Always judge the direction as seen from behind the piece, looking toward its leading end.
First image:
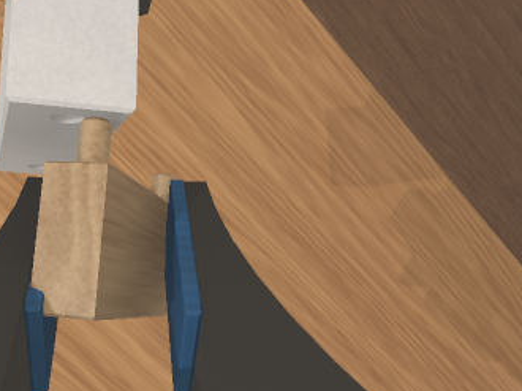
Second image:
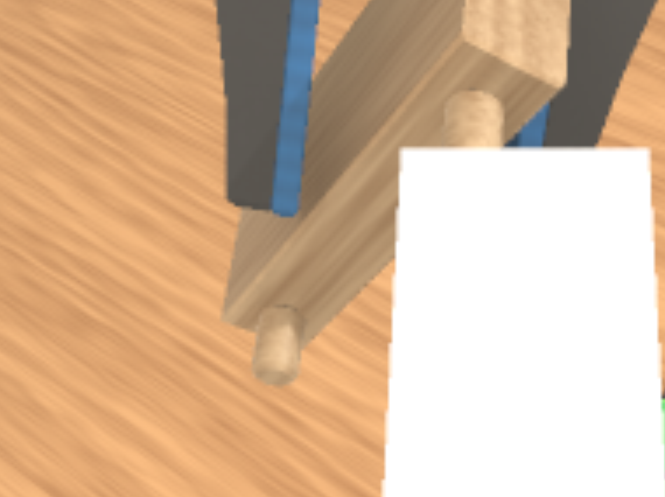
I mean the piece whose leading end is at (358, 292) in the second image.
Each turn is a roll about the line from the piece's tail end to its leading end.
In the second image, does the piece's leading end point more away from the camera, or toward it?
Toward

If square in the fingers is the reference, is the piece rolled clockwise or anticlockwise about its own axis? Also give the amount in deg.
Anticlockwise, 20°
